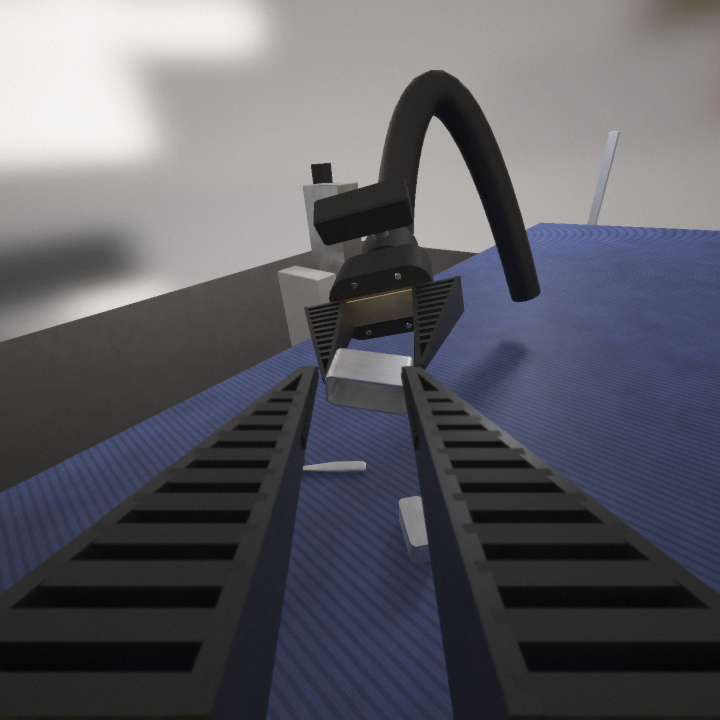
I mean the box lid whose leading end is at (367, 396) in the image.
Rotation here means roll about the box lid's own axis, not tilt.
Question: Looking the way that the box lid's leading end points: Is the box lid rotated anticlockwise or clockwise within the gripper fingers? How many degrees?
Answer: 17 degrees anticlockwise
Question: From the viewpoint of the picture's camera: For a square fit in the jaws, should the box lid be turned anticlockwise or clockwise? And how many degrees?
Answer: 17 degrees anticlockwise
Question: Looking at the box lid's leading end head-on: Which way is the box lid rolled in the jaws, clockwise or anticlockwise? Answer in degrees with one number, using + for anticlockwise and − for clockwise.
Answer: -17
